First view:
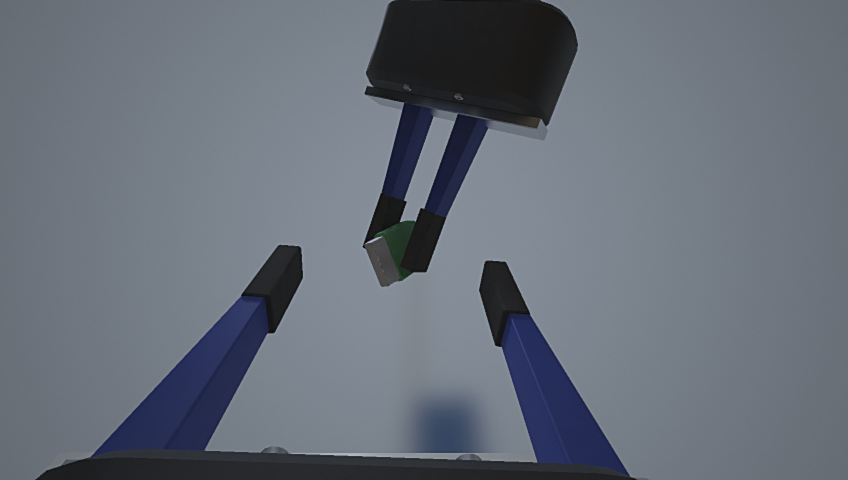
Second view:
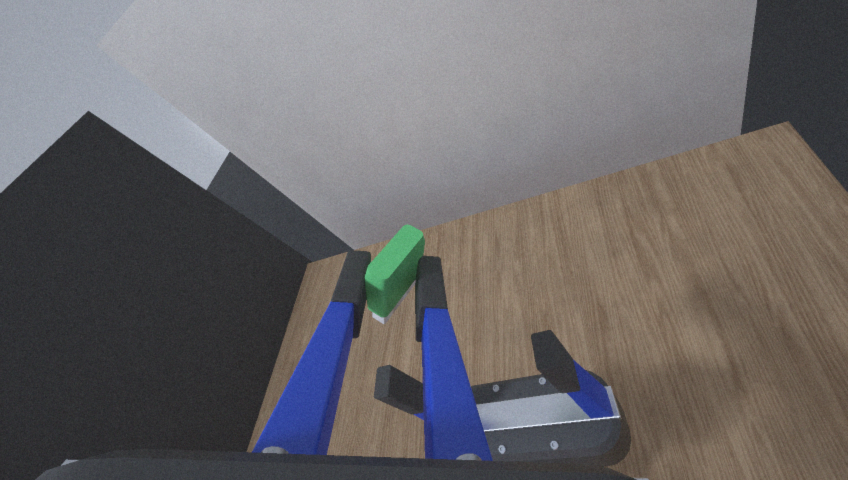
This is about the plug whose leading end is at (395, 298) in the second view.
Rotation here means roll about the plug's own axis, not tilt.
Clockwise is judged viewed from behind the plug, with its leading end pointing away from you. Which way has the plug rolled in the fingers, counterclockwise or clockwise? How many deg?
Clockwise, 31°
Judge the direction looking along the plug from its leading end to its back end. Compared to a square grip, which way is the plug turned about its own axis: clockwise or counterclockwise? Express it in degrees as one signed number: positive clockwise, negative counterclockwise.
-31
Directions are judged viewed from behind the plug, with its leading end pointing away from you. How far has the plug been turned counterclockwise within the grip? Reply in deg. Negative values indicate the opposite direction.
-31
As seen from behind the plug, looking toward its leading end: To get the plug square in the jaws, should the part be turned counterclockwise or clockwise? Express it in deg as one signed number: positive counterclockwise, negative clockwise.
31
